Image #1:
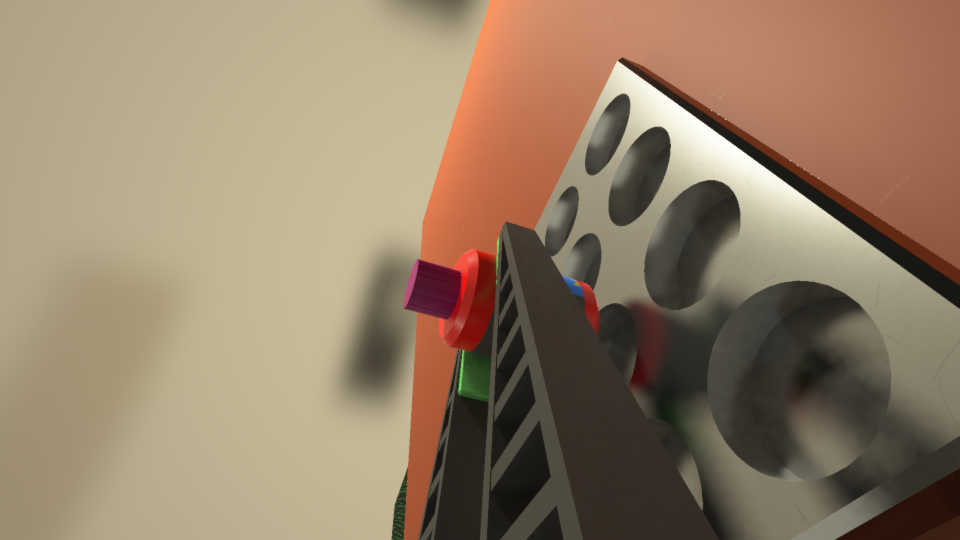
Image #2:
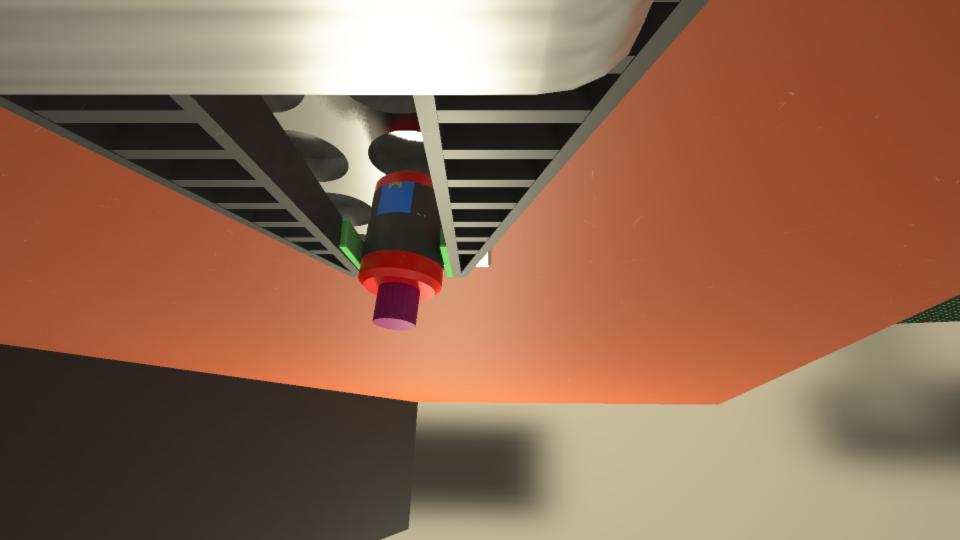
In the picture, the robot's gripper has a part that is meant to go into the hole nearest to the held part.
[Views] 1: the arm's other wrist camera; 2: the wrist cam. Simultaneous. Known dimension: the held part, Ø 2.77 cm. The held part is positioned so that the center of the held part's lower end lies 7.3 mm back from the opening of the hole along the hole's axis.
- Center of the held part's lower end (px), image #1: x=576, y=328
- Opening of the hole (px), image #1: x=603, y=357
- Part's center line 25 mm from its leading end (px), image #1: x=499, y=307
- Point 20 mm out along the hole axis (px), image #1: x=539, y=340
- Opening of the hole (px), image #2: x=413, y=159
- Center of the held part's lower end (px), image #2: x=414, y=189
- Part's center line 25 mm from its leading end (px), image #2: x=405, y=251
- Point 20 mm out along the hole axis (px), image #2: x=409, y=209
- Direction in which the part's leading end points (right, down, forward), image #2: [0.07, -0.92, 0.39]
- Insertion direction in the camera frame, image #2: [0.03, -0.94, 0.34]
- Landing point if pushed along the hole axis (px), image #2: x=416, y=172
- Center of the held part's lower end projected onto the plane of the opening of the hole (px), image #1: x=597, y=334

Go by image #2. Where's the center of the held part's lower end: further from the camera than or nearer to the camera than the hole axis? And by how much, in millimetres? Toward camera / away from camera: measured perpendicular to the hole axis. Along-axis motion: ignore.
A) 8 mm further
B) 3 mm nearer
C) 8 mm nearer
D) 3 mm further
A

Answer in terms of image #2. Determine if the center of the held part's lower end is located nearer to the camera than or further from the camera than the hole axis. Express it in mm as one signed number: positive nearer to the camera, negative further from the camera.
-8

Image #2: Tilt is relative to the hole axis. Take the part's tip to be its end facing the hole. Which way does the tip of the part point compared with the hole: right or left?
Right

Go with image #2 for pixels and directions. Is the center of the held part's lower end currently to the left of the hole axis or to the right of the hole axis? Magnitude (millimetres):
Right, 1 mm

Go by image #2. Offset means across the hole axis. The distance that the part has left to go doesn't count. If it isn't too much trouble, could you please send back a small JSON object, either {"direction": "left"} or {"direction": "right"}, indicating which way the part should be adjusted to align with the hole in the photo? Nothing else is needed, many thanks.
{"direction": "left"}

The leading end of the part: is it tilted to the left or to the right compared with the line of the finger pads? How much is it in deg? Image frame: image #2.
Right, 4°

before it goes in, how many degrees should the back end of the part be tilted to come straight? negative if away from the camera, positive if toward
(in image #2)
-3°

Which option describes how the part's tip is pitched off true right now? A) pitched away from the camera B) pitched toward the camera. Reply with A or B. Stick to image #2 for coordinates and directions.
A

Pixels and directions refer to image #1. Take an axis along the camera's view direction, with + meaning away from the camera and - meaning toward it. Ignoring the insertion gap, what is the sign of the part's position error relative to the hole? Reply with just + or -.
+

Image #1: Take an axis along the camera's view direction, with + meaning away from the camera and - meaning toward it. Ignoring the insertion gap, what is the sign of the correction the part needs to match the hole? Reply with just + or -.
-

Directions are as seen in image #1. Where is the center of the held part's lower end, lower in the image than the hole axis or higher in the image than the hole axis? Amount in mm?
Higher, 6 mm

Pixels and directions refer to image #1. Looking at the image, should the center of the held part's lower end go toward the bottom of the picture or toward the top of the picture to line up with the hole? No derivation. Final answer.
Down
